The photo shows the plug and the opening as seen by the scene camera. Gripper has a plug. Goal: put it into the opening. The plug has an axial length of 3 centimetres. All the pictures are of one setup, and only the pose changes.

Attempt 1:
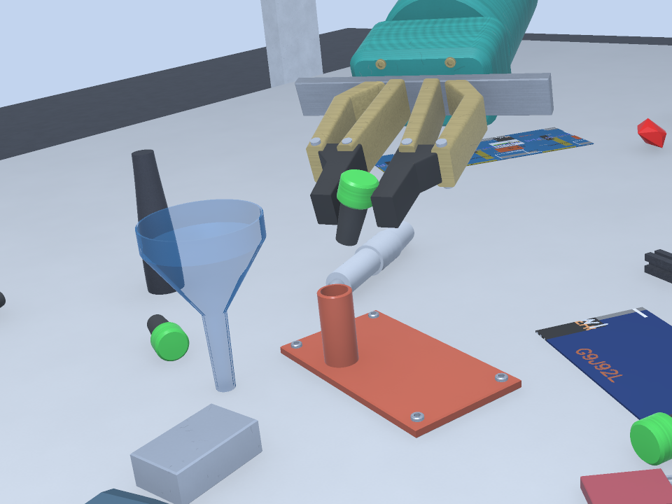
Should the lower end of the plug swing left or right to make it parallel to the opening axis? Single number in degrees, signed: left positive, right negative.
-16
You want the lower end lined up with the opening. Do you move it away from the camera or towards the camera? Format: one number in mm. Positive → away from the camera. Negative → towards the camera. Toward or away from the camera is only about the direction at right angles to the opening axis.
-5.7

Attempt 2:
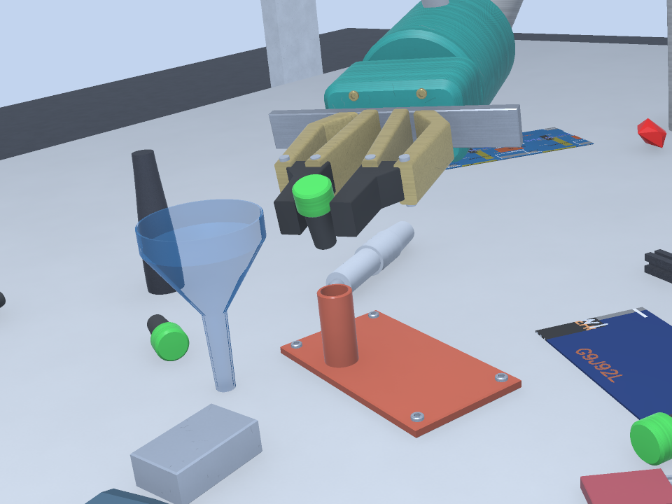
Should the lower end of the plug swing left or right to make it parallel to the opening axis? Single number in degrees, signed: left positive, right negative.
6
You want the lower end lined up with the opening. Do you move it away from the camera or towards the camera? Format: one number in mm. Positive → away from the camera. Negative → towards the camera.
-0.8

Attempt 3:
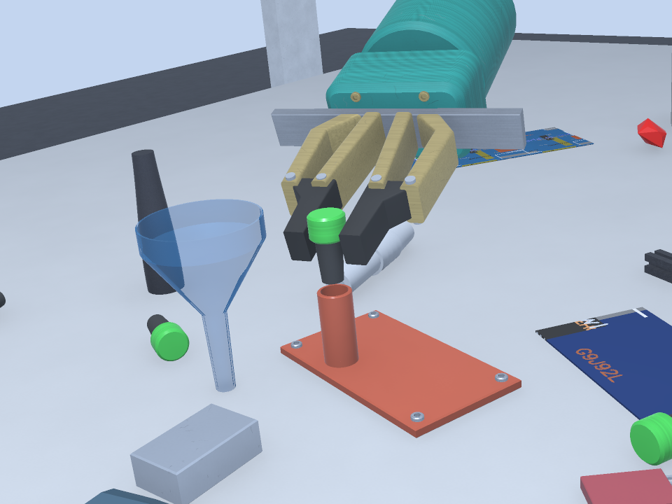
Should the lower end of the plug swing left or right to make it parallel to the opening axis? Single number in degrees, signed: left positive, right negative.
0
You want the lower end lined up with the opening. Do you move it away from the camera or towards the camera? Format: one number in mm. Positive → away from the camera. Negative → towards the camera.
0.2

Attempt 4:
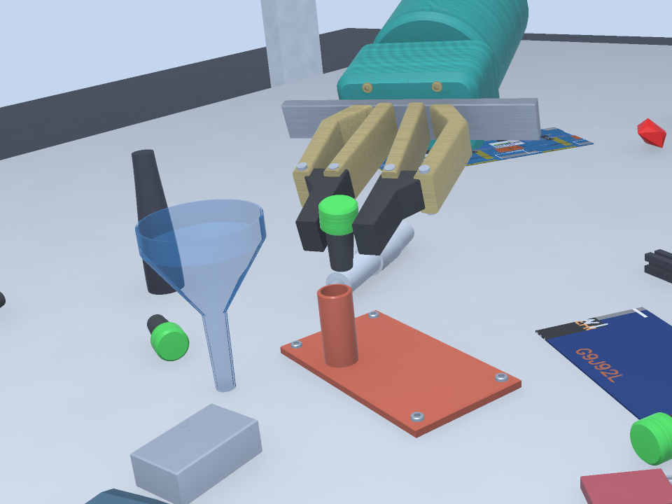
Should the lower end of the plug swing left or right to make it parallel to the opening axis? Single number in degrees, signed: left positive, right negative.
-2
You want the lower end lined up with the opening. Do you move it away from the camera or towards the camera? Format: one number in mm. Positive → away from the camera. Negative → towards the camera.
1.8
